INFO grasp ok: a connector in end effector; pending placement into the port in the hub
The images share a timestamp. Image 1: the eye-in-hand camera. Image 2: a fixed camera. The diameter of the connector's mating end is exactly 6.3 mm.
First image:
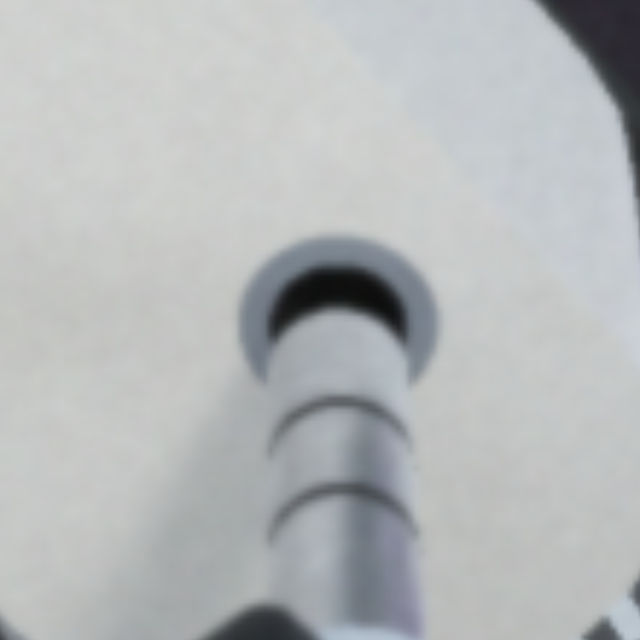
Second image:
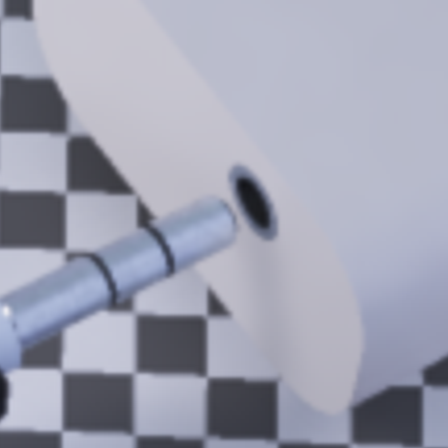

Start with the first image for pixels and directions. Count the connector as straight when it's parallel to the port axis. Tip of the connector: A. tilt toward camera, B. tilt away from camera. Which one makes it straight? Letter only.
A
